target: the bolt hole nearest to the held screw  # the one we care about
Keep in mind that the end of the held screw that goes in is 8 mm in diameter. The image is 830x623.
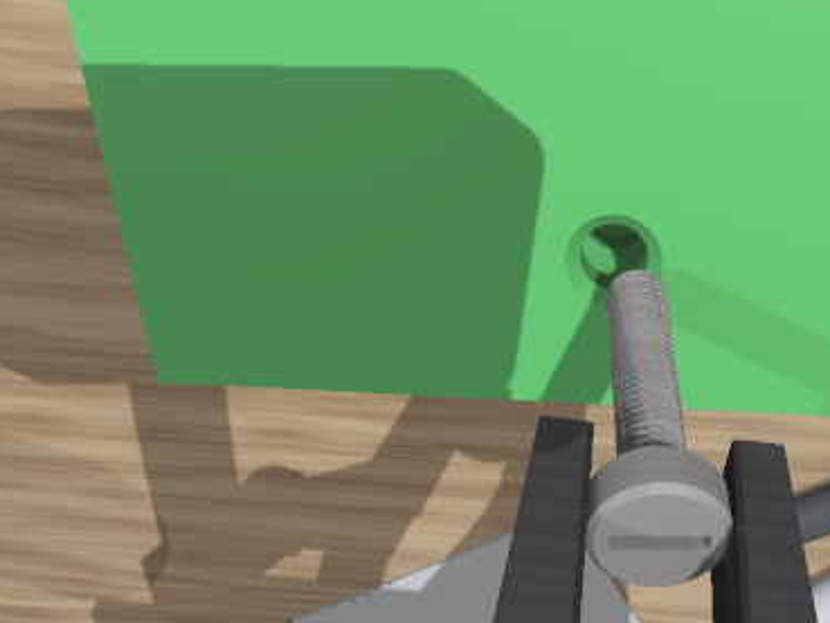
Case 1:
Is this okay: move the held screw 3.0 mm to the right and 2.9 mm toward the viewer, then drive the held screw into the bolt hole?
Not yet. That move goes the wrong way. Swing the held screw's tail end 2.3 degrees to the left and 9.0 degrees toward the viewer, pivoting on its leading end. Move the held screw 3.0 mm to the left and 2.9 mm toward the viewer. Then push it straight in.
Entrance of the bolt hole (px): [614, 262]
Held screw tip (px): [636, 294]
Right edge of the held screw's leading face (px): [665, 294]
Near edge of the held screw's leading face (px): [637, 268]
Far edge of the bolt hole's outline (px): [614, 295]
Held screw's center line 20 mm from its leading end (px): [645, 386]
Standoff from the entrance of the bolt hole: 3.8 mm
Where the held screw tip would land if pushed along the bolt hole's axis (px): [636, 283]
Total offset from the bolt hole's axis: 4.2 mm
